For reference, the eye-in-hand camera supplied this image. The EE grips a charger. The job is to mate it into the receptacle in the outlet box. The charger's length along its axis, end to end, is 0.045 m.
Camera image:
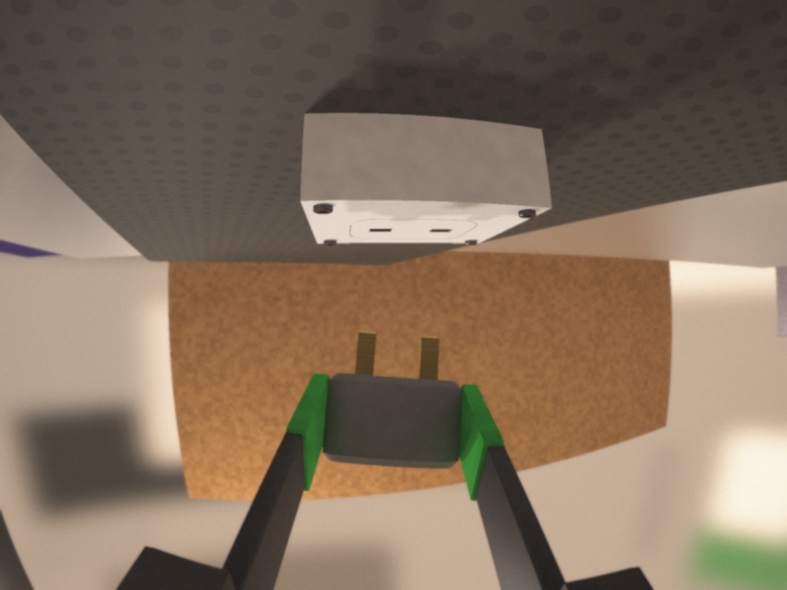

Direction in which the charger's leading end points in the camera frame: [0.07, -0.94, 0.33]
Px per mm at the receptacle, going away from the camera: 0.6
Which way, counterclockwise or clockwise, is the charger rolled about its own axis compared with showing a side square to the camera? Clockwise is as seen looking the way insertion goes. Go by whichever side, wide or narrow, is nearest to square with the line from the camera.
Clockwise
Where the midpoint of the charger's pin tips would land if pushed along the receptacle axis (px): (396, 230)
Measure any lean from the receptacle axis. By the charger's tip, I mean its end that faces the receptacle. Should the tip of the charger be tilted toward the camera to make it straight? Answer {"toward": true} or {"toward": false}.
{"toward": true}
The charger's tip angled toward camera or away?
away
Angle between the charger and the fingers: 60 degrees
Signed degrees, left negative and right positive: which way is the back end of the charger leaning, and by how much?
-5°
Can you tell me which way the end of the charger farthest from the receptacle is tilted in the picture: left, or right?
Left
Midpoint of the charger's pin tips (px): (398, 335)
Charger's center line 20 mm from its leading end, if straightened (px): (400, 390)
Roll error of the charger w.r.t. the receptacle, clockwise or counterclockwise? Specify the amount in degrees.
6 degrees counterclockwise
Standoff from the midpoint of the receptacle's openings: 37 mm
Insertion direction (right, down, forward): [-0.02, -1.00, 0.03]
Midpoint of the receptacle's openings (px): (411, 230)
